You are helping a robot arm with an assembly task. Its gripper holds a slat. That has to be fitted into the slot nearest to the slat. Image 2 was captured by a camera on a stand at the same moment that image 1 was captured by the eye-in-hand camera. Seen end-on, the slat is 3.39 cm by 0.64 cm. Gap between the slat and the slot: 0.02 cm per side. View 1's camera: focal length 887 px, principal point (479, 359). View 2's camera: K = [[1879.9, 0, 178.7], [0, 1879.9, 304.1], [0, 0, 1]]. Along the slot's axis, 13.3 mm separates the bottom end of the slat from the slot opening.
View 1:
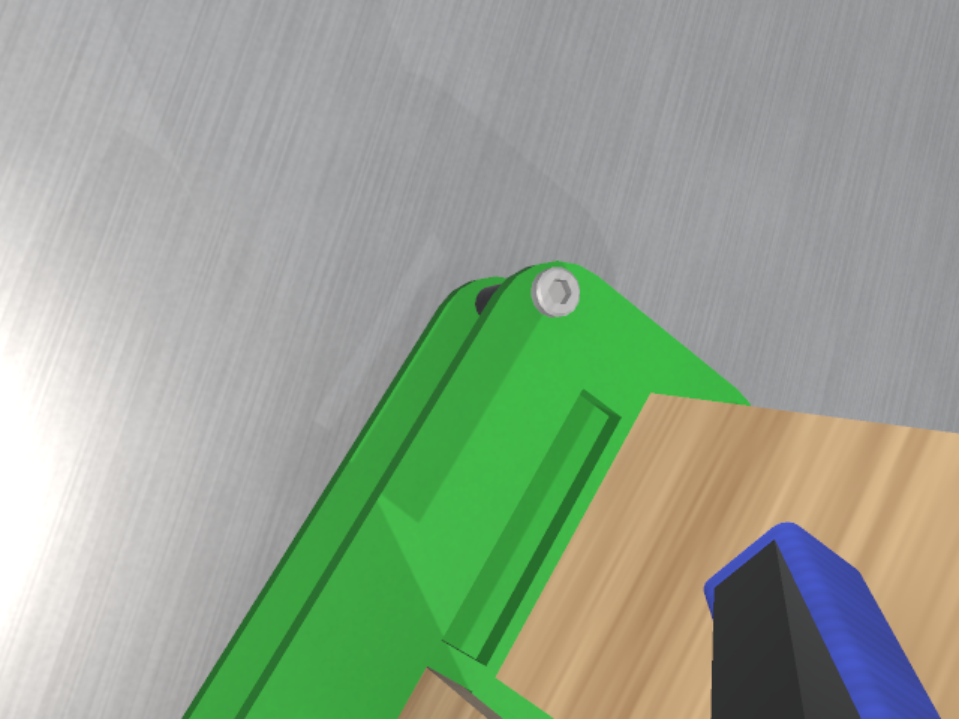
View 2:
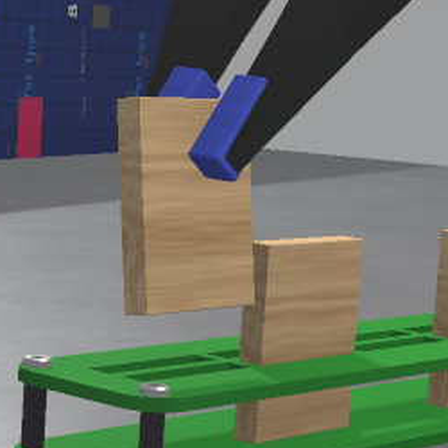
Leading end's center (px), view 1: (594, 542)
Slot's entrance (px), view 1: (536, 523)
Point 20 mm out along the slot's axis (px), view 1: (629, 553)
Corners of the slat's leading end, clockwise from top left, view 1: (649, 392), (684, 423), (536, 701), (494, 676)
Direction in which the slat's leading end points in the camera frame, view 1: [-0.51, -0.06, 0.86]
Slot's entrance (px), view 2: (187, 371)
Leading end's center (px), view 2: (191, 309)
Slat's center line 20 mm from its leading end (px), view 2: (188, 215)
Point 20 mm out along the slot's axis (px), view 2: (193, 278)
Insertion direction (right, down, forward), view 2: [-0.06, 0.99, 0.14]
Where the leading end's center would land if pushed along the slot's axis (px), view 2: (187, 371)
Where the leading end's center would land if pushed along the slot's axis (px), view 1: (536, 524)
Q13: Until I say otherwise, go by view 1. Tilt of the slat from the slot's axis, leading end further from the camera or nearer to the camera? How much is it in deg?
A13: Nearer, 8 degrees
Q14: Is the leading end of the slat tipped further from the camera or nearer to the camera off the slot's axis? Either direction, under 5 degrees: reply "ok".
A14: Nearer
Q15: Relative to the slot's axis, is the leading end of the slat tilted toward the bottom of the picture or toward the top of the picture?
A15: Up
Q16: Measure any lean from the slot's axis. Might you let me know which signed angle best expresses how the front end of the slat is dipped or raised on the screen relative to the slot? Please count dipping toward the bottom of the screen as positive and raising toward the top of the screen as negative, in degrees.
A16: -2°
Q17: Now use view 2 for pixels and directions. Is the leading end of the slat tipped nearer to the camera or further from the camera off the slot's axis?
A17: Nearer
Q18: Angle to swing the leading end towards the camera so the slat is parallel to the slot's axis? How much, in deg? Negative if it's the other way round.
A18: -5
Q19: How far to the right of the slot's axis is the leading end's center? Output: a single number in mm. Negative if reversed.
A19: -0.1
